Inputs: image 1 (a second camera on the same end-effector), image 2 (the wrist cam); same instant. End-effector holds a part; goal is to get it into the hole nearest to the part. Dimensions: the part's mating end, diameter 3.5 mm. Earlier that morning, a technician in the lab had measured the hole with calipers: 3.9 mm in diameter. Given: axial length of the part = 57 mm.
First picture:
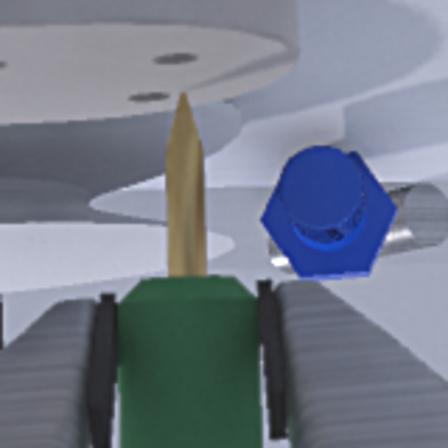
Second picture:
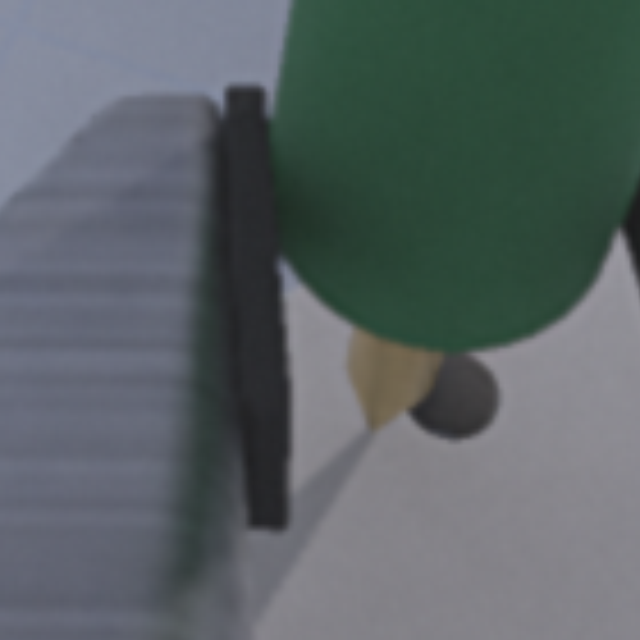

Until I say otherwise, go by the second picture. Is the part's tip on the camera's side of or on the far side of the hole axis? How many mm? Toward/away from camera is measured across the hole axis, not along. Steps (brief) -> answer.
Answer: The second picture: tip at [374, 426], hole at [451, 394]
The first picture: tip at [183, 93], hole at [148, 97]
Let g be the gap along the axis, d the offset away from the second picture's camera, and s the offset to the right in the second picture
s ≈ -2.7 mm
In the second picture it looks -2.0 mm out along the axis: 0.43 g + 0.9 d + 0.03 s = -2.0
In the first picture it looks -0.1 mm out along the axis: 0.98 g + 0.19 d - 0.04 s = -0.1
Solving: g = 0.2 mm, d = -2.2 mm
Answer: camera's side, 2.2 mm

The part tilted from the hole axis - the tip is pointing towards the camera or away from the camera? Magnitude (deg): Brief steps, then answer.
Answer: Tip at [374, 426]
20 mm back along its center line: [446, 163]
If it were straight, that would be at [419, 181]
The difference has a component of 24.4 px away from the camera
At about 26.04 px/mm, that's 24.4 / 26.04 = 0.9 mm
Its tail end leans asin(0.9 / 20) = 3° that way, so its tip points towards the camera
Answer: towards, 3 degrees

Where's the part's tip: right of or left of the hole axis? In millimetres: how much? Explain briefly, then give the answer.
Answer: Tip at [374, 426], hole at [451, 394]
Gap along the axis ≈ 0.2 mm
Pushed straight in, it lands at [373, 428]
Its miss has a component of 68.7 px left
Scale that way ≈ 25.54 px/mm
Offset = 68.7 / 25.54 = 2.7 mm
Answer: left, 2.7 mm

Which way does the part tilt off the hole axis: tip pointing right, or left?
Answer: left

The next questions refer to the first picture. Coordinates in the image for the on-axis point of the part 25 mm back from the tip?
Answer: [190, 385]

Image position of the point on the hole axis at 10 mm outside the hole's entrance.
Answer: [155, 209]

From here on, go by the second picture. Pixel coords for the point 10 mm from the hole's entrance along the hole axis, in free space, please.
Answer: [478, 280]

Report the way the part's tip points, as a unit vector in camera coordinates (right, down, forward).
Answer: [-0.04, 0.61, 0.79]

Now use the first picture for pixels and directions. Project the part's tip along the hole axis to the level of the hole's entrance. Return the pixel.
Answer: [183, 91]
